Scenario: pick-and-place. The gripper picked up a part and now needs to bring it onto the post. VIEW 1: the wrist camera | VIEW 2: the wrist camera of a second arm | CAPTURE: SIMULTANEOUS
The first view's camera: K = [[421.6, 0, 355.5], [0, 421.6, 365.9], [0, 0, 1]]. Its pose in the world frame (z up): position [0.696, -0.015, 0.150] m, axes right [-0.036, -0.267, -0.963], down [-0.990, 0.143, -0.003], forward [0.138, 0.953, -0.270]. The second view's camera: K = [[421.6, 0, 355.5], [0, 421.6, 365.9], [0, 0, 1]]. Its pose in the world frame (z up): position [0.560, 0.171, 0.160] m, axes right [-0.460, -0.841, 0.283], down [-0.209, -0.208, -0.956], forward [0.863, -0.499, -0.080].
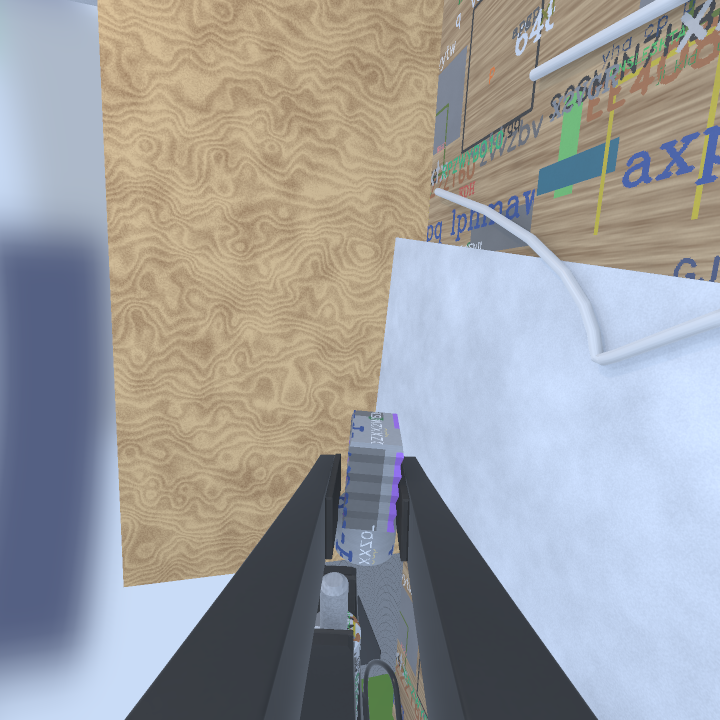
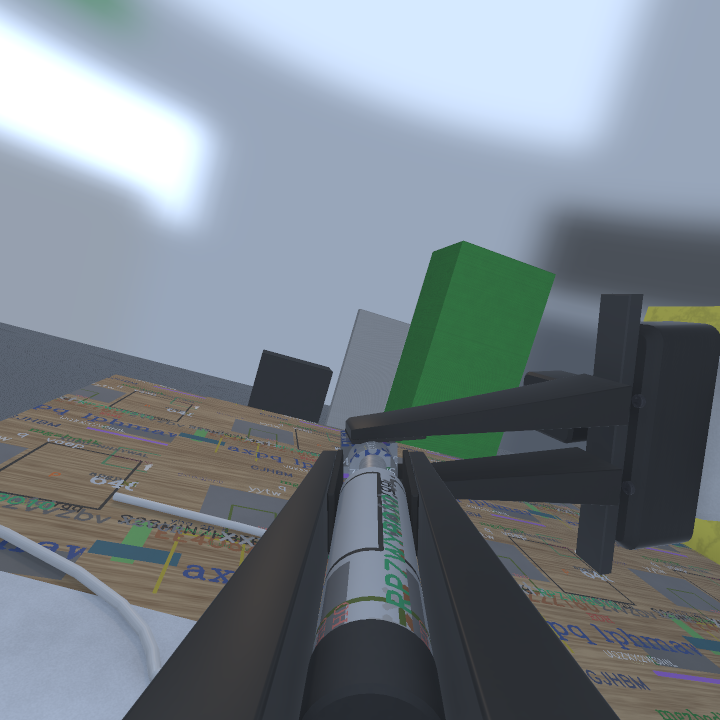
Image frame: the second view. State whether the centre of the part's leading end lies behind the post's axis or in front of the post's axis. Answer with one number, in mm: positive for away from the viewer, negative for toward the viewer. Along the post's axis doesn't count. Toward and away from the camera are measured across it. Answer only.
7.5
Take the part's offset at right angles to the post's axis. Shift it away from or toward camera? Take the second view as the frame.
Toward
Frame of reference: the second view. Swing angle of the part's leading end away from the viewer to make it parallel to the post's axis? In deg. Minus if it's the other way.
3
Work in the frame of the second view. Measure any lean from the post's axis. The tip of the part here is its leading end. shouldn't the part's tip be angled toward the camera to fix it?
no
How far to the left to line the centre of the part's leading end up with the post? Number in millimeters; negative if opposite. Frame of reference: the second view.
0.1
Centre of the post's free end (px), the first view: (334, 579)
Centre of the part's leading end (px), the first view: (363, 544)
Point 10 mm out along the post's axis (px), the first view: (334, 551)
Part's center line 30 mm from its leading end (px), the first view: (375, 438)
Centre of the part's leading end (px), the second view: (373, 472)
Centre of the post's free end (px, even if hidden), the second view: (372, 465)
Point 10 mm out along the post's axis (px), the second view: (372, 452)
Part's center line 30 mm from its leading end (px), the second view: (365, 445)
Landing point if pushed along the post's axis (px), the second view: (373, 490)
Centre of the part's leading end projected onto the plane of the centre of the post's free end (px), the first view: (362, 581)
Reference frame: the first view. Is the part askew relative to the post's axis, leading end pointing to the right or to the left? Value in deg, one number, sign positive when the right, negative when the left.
-3
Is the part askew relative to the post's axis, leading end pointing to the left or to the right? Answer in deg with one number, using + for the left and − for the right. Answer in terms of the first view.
3
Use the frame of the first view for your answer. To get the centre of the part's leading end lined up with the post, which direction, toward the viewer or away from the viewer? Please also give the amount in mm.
Away, 0.3 mm
